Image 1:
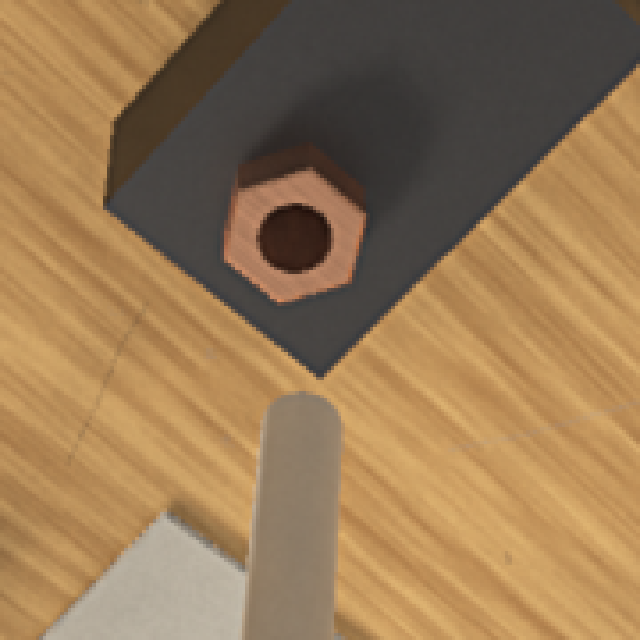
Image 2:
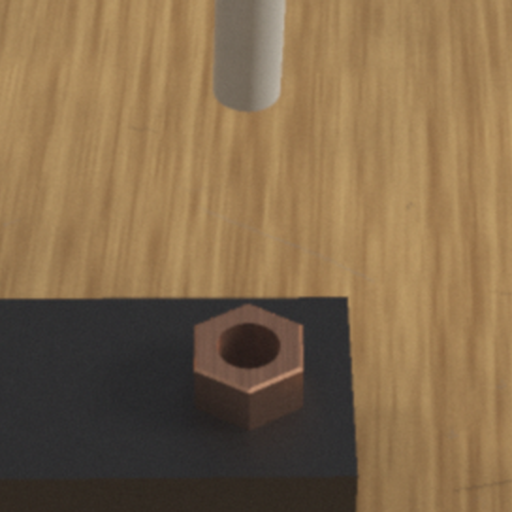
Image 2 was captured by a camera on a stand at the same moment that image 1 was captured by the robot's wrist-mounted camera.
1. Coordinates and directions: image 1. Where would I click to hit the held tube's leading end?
(302, 428)
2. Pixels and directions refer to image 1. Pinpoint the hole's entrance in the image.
(294, 238)
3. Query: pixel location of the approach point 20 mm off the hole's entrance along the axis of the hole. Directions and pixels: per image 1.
(297, 317)
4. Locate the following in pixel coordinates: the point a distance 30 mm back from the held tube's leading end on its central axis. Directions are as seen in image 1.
(290, 590)
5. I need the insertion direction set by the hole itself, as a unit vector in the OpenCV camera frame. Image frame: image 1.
[0.00, -0.58, 0.82]
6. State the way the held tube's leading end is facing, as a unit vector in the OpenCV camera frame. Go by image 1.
[0.05, -0.58, 0.81]
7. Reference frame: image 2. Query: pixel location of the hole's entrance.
(248, 345)
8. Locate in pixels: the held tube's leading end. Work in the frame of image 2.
(246, 89)
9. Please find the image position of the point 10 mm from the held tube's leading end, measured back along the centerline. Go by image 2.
(249, 24)
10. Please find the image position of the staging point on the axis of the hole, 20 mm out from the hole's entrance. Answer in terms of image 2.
(248, 239)
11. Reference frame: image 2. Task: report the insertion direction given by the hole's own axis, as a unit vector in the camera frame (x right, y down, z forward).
[-0.02, 0.66, 0.75]
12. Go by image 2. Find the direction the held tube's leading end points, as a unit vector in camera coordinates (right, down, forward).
[-0.06, 0.63, 0.77]
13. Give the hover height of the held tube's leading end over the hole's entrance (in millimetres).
45 mm
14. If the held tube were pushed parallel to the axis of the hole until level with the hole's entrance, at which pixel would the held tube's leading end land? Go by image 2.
(247, 346)
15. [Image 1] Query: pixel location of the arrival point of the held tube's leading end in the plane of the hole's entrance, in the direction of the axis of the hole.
(295, 236)
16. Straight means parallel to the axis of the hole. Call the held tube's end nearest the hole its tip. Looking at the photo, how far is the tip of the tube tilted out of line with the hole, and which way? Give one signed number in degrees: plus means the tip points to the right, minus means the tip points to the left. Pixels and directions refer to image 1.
3°
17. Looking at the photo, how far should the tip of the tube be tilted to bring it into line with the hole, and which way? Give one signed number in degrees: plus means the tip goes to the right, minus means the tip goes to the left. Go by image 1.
-3°
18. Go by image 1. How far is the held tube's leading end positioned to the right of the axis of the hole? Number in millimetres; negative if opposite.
0
